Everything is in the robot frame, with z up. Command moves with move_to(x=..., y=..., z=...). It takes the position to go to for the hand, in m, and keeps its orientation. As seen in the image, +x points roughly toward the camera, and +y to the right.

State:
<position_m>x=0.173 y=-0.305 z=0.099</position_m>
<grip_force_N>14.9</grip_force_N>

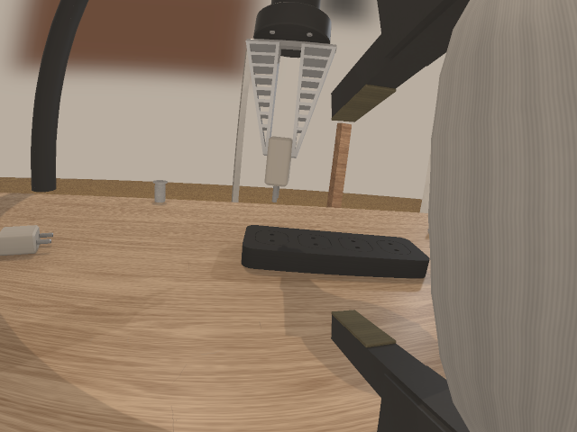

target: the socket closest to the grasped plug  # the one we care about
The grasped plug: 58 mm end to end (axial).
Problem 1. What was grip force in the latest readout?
14.9 N
